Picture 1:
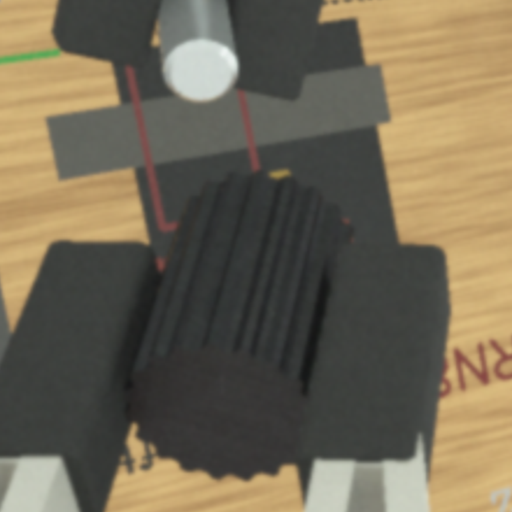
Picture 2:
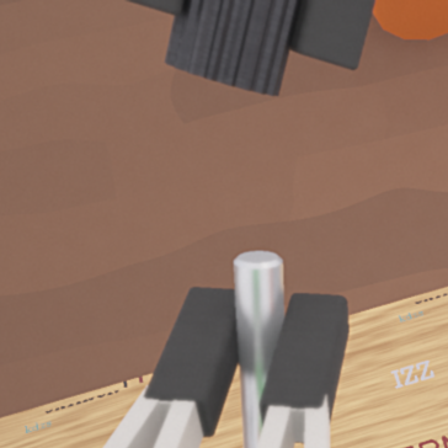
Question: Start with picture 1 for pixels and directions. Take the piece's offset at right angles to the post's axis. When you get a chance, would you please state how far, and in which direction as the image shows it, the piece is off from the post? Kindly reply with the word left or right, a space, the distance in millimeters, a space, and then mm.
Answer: right 3.8 mm

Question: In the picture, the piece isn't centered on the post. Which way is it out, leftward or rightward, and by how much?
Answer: Rightward, 3.8 mm

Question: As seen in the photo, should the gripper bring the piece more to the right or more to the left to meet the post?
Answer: It should bring it more to the left.

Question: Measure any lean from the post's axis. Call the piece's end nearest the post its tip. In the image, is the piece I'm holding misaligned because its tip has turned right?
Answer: Yes

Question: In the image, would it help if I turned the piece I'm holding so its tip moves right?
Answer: No

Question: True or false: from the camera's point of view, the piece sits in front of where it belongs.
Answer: False

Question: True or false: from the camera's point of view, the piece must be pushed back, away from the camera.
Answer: False

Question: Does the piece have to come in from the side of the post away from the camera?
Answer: Yes
